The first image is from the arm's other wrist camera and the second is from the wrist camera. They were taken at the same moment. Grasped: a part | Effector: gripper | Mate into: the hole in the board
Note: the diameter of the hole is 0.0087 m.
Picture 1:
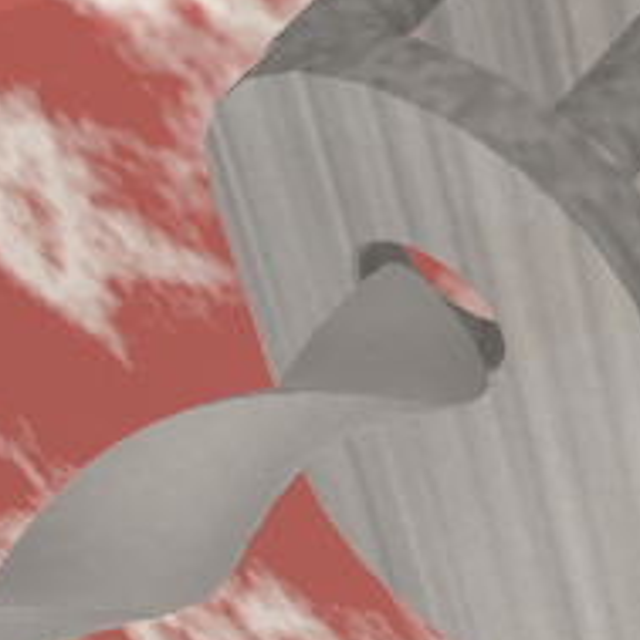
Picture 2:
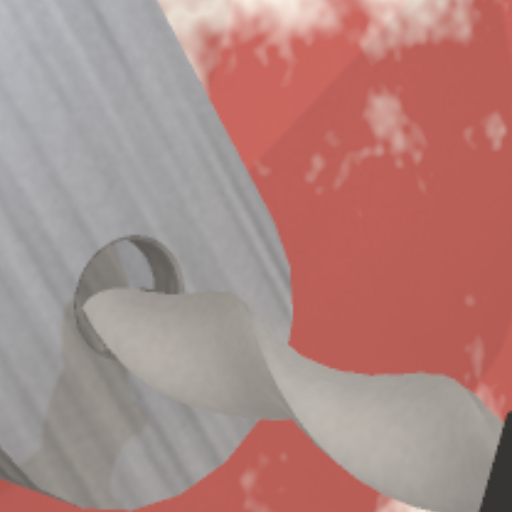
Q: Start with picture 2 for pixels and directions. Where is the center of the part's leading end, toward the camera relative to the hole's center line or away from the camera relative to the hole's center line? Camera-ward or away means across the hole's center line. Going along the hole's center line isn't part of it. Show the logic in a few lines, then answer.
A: Picture 2: leading end at (125, 312), hole at (130, 297)
Picture 1: leading end at (436, 327), hole at (425, 308)
Let g be the gap along the axis, d the offset away from picture 2's camera, and s the offset downward in picture 2
s ≈ 1.1 mm
In picture 2 it looks -0.2 mm out along the axis: 0.52 g + 0.85 d - 0.01 s = -0.2
In picture 1 it looks 0.4 mm out along the axis: 0.86 g - 0.11 d - 0.49 s = 0.4
Solving: g = 1.0 mm, d = -0.8 mm
Answer: Toward
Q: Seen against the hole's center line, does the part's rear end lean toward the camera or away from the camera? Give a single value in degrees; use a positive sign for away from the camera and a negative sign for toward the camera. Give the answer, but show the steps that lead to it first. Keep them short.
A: If it were straight, the part would be seen about 31° from end-on
It's seen about 44° from end-on
Its rear end leans 44 - 31 = 13° away from the camera, so its leading end points toward the camera
Answer: 13
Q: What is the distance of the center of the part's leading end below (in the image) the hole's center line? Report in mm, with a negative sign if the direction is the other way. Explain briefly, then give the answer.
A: Leading end at (125, 312), hole at (130, 297)
Gap along the axis ≈ 1.0 mm
Pushed straight in, it lands at (117, 311)
Its miss has a component of 15.4 px down in the image
Scale that way ≈ 13.75 px/mm
Offset = 15.4 / 13.75 = 1.1 mm
Answer: 1.1
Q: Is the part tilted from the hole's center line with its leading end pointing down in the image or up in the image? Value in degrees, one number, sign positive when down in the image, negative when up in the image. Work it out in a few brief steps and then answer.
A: Leading end at (125, 312)
30 mm back along its center line: (425, 439)
If it were straight, that would be at (377, 358)
The difference has a component of 73.4 px down in the image
At about 16.47 px/mm, that's 73.4 / 16.47 = 4.5 mm
Its rear end leans asin(4.5 / 30) = 9° that way, so its leading end points up in the image
Answer: -9
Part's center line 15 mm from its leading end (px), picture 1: (243, 461)
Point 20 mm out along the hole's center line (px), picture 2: (286, 324)
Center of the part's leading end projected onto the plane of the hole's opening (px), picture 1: (447, 315)
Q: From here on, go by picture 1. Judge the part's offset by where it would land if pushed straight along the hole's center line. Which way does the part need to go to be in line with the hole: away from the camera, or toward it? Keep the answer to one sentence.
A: It needs to go away from the camera.
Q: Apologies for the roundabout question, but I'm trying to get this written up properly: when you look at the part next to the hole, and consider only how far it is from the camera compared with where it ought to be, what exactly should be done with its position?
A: Move it farther from the camera
